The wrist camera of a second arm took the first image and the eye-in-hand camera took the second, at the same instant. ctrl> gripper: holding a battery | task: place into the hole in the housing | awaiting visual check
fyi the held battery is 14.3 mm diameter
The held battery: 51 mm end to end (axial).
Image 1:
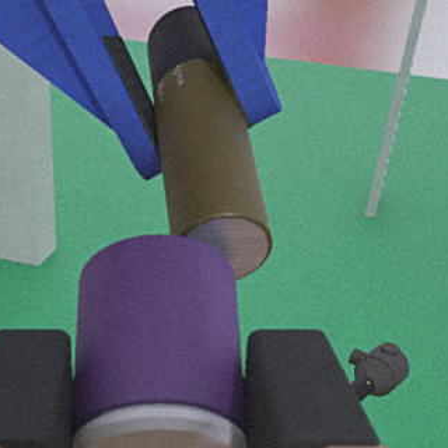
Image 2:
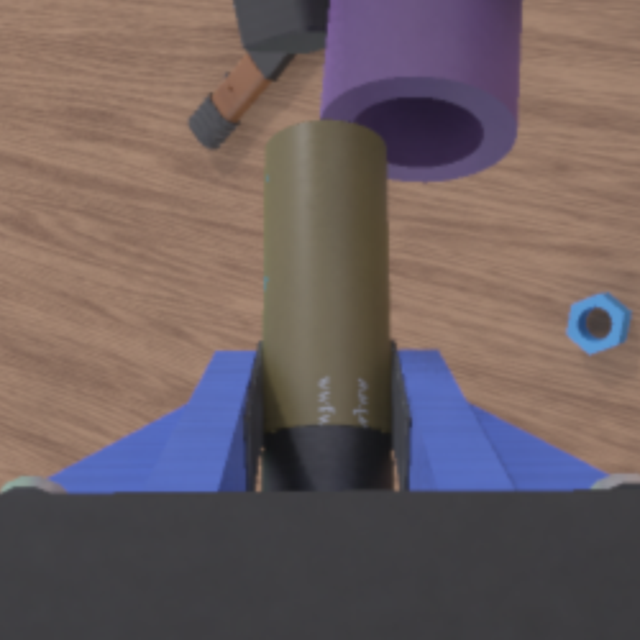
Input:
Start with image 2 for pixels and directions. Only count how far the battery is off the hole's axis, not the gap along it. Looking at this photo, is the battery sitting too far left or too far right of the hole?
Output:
It's sitting too far left.
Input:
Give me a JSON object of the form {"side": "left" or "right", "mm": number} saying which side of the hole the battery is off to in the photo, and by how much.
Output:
{"side": "left", "mm": 10.5}
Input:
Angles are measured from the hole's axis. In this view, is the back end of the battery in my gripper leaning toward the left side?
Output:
No
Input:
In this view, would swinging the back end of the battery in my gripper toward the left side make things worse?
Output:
No
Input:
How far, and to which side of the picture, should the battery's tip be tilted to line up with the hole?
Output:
5° to the right
